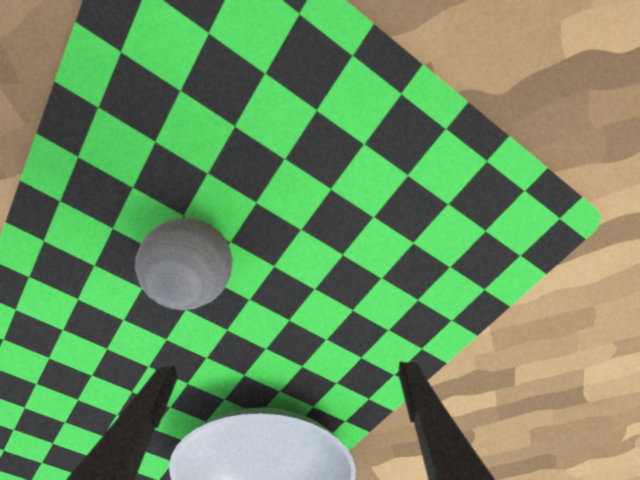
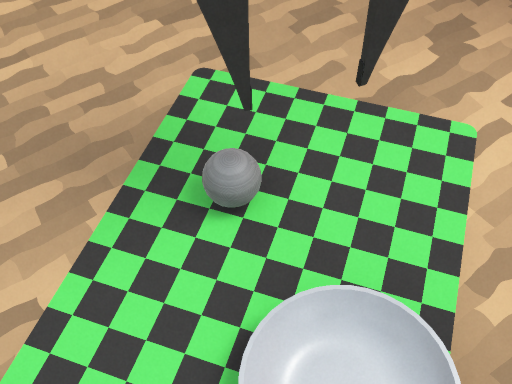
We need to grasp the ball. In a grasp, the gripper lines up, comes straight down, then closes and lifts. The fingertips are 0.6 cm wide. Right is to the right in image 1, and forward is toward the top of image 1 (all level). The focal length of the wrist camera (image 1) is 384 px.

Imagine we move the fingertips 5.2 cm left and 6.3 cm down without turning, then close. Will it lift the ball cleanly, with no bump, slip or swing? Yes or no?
Yes

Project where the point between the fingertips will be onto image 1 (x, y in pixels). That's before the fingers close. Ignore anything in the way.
(185, 268)

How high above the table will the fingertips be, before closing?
2.7 cm

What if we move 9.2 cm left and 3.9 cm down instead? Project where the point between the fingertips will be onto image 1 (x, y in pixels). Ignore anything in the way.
(72, 300)

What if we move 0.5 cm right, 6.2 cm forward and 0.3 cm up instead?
(298, 196)
